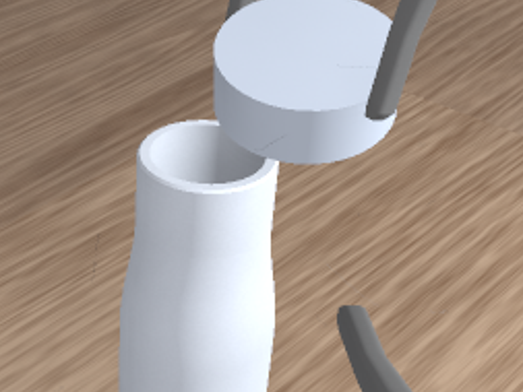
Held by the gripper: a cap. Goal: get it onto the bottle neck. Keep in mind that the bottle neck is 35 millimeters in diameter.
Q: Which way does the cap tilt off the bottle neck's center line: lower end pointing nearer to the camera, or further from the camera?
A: Further
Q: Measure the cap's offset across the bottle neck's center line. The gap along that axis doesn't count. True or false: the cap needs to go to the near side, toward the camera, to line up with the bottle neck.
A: False
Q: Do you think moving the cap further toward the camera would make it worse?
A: Yes
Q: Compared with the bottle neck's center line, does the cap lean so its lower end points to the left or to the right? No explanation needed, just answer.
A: Right
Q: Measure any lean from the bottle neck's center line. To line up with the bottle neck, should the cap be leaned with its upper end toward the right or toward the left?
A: Its upper end should be leaned toward the right.
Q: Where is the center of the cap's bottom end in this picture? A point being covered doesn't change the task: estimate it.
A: (303, 102)
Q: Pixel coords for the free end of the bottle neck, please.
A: (207, 153)
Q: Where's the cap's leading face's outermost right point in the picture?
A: (396, 106)
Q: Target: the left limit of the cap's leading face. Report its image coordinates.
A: (213, 98)
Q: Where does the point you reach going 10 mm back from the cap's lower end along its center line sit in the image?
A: (307, 67)
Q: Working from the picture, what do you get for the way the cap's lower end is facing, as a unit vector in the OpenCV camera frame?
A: [0.08, 0.63, 0.77]
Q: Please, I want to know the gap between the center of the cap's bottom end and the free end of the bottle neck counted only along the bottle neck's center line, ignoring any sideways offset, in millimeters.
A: 18 mm
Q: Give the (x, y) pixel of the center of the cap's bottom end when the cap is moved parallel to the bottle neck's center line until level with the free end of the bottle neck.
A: (295, 169)
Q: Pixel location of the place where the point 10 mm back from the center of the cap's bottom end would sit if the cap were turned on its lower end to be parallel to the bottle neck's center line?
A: (309, 62)
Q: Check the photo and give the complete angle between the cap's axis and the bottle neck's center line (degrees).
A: 13.2°
